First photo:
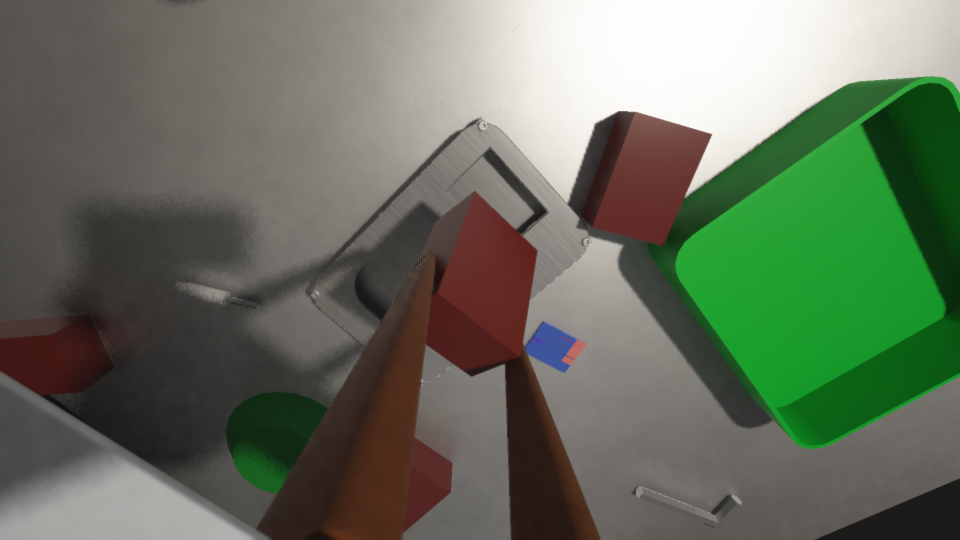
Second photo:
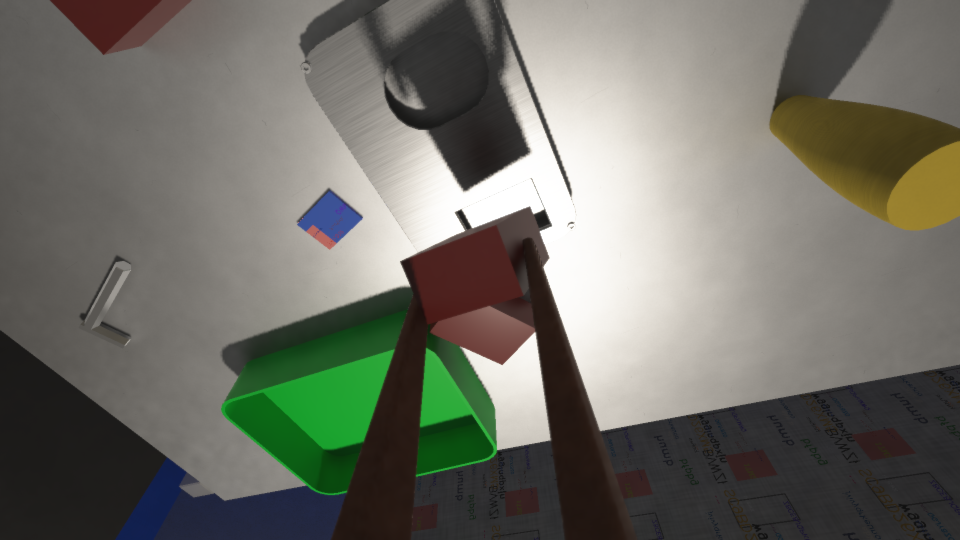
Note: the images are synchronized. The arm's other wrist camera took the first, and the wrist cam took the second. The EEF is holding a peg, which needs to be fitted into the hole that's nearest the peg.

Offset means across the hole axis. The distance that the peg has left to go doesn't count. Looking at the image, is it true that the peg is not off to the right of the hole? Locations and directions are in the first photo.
Yes

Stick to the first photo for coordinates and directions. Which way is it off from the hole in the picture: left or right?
Left

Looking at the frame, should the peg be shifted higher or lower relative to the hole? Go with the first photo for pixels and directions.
Higher

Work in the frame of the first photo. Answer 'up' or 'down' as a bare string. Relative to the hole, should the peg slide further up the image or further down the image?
up

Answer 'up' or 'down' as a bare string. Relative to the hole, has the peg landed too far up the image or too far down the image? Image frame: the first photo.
down

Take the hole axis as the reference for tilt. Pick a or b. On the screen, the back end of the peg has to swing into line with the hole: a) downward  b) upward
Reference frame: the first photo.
b

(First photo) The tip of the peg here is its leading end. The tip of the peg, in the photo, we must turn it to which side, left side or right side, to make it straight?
left
